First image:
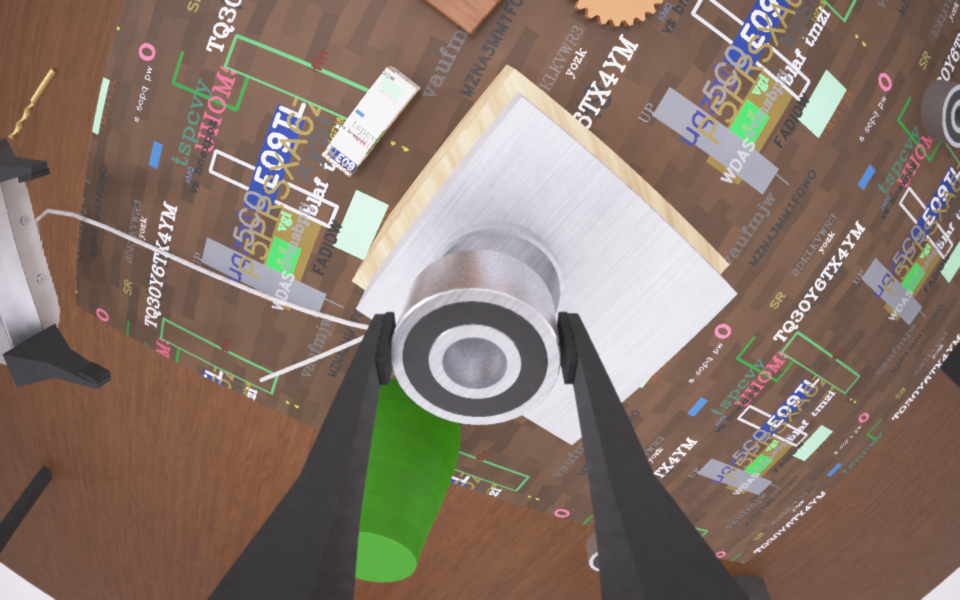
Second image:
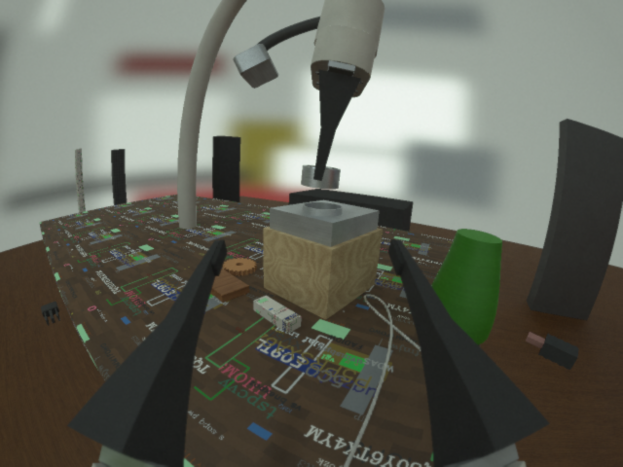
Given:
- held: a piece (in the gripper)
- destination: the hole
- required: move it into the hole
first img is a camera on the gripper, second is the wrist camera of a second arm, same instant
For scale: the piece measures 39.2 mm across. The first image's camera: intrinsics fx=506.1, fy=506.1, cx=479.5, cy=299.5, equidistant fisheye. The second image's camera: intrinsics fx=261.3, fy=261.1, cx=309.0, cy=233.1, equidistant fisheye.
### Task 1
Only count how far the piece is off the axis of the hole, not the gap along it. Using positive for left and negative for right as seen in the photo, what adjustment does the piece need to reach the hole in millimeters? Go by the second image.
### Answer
-4.2 mm
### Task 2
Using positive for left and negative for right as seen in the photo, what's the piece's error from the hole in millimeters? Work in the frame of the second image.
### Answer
+4.2 mm
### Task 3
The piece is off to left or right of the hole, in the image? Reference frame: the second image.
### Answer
Left
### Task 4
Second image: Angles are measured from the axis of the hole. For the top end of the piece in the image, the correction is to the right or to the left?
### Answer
left
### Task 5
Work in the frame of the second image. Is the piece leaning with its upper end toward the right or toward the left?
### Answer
Its upper end is leaning toward the right.
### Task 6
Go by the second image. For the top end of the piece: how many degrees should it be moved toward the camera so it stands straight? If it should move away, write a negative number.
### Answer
-2°
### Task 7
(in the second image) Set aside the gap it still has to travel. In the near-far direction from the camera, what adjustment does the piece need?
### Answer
Move it farther from the camera.
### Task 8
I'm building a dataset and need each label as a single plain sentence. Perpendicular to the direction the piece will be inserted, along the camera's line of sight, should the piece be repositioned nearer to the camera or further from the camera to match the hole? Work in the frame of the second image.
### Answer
It should be repositioned further from the camera.
